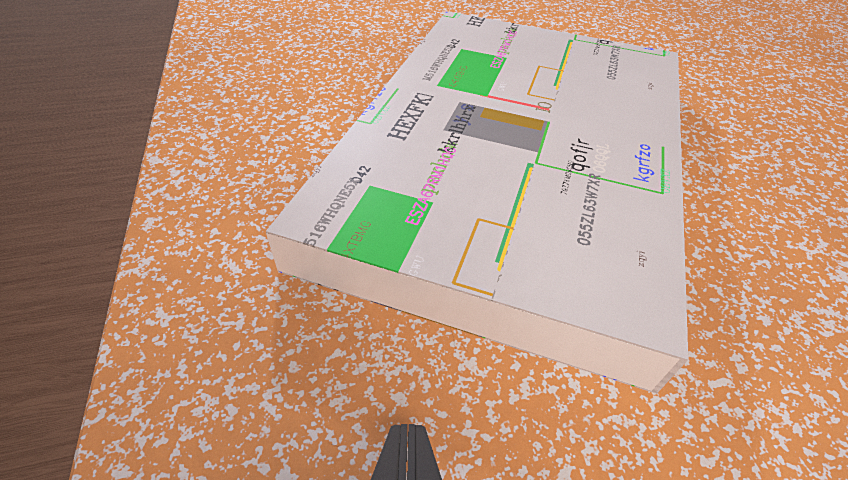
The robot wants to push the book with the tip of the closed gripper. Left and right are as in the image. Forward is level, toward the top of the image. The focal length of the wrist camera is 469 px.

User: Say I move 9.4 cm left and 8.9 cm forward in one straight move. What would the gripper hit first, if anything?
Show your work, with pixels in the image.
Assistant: Path of the gripper's tip: (407, 431) to (190, 215)
Height above the table: 1.0 cm to 1.0 cm
Nothing is in the way.
Answer: Nothing
